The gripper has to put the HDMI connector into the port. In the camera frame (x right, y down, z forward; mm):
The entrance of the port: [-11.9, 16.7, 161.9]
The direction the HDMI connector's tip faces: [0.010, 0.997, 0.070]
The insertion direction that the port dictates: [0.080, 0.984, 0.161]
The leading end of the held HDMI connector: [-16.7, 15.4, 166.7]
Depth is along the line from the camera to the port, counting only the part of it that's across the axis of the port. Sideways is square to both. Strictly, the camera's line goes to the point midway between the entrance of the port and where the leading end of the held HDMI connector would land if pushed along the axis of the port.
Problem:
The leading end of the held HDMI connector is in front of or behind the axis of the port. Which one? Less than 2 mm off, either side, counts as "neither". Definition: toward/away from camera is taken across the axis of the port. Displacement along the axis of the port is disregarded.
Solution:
Behind

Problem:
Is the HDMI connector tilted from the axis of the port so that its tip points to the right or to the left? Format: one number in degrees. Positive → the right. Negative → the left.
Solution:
-5

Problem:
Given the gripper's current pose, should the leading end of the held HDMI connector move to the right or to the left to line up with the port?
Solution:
Right

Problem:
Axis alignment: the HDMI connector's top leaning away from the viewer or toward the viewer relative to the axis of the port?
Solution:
Away
